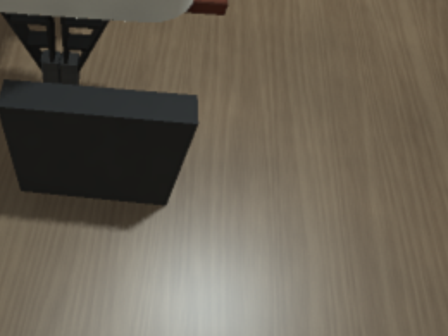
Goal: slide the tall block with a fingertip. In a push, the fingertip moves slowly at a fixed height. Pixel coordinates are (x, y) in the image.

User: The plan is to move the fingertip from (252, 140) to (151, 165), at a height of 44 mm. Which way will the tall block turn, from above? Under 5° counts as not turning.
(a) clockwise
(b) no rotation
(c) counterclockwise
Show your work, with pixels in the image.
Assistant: In the image, it goes mostly left.
The center of mass is at (95, 150). Projected to the push's height, it's at (95, 138).
The push's line passes below the center of mass.
Pushing left, below the center of mass, turns it clockwise.
Answer: a
